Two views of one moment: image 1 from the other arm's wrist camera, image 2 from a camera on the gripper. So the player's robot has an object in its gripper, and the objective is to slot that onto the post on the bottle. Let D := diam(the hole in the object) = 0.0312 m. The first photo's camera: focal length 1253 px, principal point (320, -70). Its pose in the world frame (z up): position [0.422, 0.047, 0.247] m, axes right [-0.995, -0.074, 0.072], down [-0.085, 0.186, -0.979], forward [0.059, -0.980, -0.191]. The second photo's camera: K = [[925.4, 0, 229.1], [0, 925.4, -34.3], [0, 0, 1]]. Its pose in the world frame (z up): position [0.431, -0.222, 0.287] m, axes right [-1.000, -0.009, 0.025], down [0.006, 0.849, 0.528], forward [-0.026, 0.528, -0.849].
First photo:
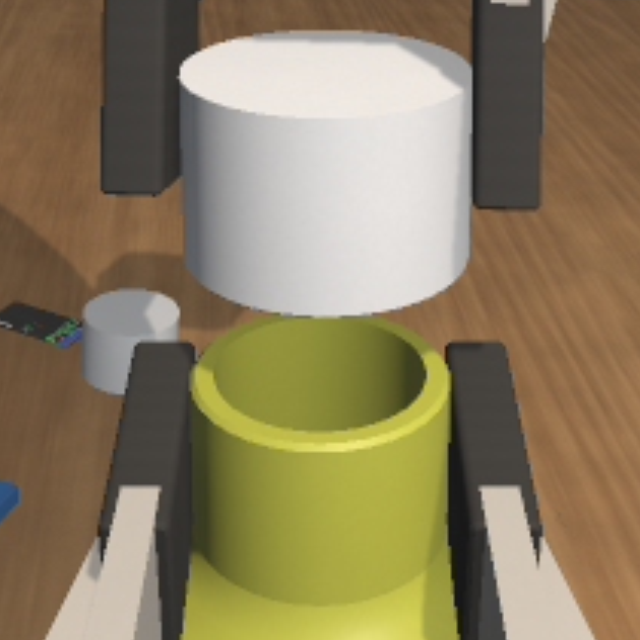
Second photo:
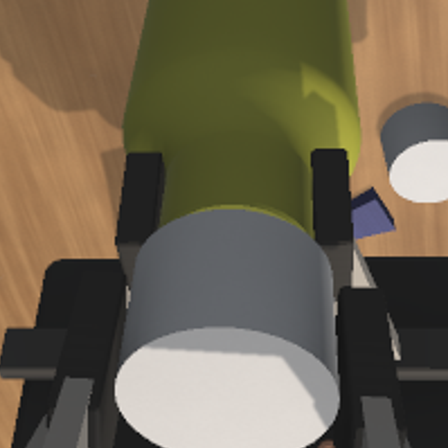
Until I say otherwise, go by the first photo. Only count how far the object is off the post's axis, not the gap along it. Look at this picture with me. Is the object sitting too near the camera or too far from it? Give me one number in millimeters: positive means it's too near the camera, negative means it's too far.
-8.3 mm

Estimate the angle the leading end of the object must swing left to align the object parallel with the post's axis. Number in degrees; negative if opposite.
0.0

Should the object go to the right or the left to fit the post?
It should go to the left.

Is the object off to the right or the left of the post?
It's off to the right.

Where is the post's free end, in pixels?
(319, 370)

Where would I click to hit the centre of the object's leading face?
(325, 248)

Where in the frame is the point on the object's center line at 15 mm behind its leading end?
(325, 129)

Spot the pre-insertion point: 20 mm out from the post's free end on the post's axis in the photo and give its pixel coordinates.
(319, 206)

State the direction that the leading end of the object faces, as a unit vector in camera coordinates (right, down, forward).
[0.00, 0.98, 0.19]

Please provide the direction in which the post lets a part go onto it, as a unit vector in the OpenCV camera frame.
[0.00, 0.98, 0.19]

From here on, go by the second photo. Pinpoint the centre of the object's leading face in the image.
(233, 277)

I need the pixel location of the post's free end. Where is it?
(234, 259)

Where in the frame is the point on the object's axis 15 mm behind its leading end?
(228, 355)

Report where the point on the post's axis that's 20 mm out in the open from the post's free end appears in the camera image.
(229, 354)

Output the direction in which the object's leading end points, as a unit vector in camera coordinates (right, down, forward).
[0.05, -0.53, 0.85]

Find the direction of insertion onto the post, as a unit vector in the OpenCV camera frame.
[0.05, -0.53, 0.85]

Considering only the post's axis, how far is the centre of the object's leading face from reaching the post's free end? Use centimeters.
1.10 cm

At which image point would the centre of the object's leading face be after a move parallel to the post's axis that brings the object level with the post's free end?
(235, 228)

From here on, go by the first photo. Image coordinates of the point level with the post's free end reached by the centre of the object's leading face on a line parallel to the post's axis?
(325, 333)
